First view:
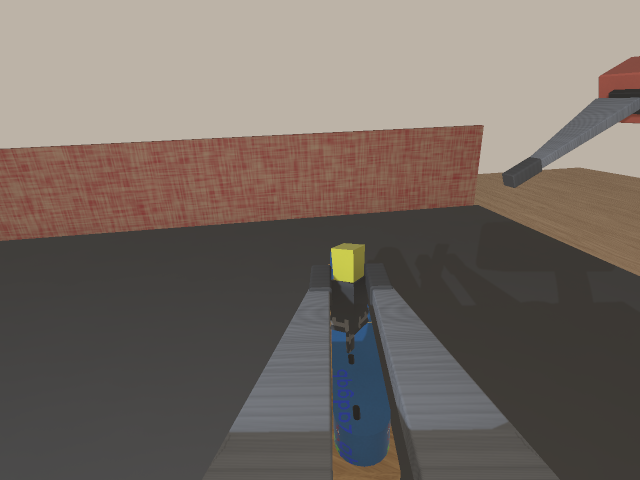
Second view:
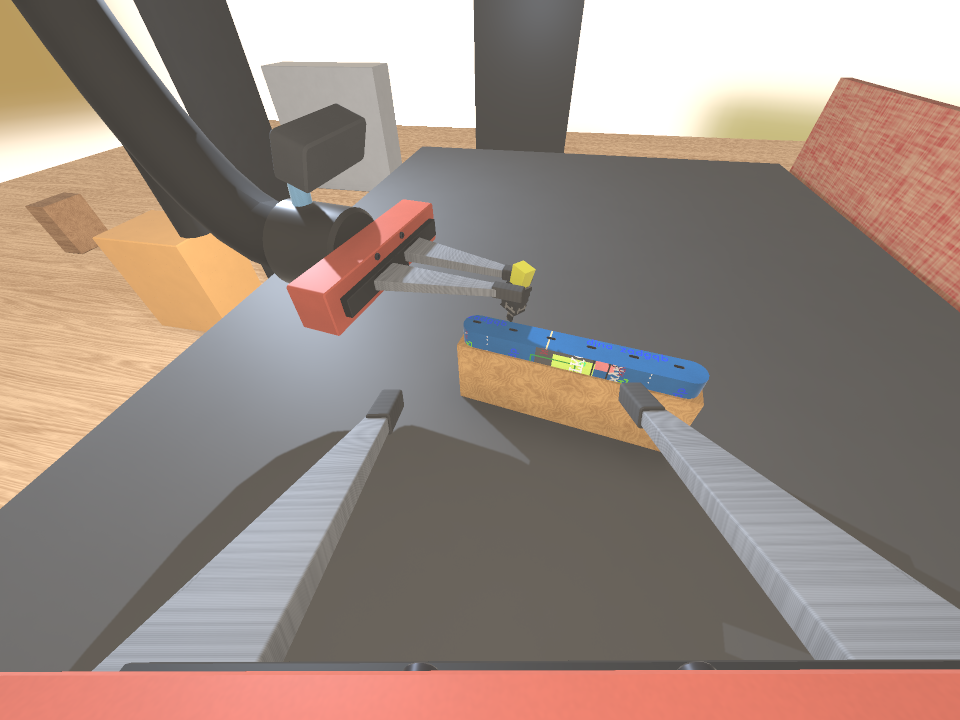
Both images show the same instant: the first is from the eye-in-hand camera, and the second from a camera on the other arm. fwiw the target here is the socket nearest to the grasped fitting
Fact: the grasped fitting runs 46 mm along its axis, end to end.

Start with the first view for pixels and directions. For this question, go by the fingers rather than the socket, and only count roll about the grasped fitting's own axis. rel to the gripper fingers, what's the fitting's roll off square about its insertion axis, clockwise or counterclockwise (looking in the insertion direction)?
clockwise
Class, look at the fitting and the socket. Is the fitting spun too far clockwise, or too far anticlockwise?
clockwise
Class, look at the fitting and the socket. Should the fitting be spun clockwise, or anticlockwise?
anticlockwise
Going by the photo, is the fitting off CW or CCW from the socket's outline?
It's off 29° CW.
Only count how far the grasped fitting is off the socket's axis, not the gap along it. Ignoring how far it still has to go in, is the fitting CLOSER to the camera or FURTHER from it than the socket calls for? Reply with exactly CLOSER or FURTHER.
CLOSER
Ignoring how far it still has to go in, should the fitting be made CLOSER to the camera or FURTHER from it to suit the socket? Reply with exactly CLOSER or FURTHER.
FURTHER
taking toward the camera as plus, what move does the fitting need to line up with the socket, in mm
-3.9 mm
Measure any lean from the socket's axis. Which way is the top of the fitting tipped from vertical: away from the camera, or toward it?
away
